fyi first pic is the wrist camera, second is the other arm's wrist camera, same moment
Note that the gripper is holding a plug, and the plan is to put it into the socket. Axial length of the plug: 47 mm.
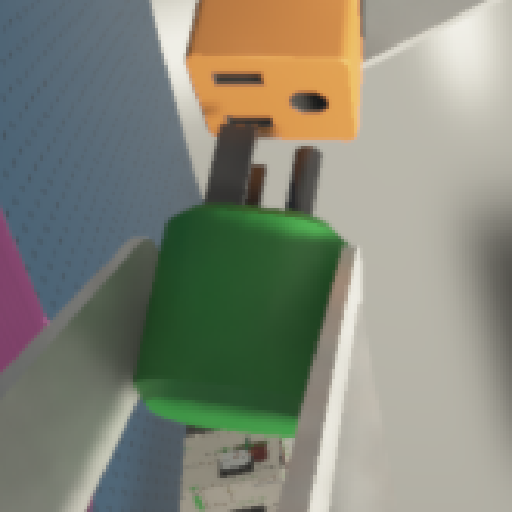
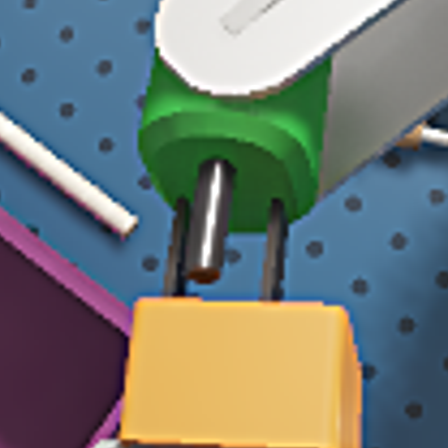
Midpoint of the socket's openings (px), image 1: (273, 101)
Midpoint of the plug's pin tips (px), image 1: (274, 148)
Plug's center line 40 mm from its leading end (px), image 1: (236, 377)
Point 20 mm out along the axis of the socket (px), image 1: (260, 209)
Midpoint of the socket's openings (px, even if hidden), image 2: (255, 341)
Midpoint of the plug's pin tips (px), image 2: (211, 298)
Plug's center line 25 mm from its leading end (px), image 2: (235, 126)
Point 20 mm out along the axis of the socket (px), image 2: (270, 192)
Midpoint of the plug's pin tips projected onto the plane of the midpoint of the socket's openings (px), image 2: (207, 339)
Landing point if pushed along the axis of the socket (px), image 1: (277, 121)
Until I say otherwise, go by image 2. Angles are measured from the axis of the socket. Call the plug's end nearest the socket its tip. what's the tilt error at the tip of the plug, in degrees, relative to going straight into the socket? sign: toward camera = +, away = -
+3°
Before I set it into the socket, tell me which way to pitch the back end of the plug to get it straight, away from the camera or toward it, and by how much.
Toward the camera by 3°
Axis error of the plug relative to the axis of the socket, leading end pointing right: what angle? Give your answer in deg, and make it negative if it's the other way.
-1
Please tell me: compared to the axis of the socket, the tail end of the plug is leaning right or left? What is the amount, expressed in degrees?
Right, 1 degree
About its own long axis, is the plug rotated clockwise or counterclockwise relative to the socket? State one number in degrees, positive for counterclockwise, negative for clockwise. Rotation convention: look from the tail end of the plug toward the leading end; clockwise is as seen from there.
-1
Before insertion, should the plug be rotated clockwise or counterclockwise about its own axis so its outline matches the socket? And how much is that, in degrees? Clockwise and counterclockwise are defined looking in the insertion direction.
Counterclockwise, 1 degree
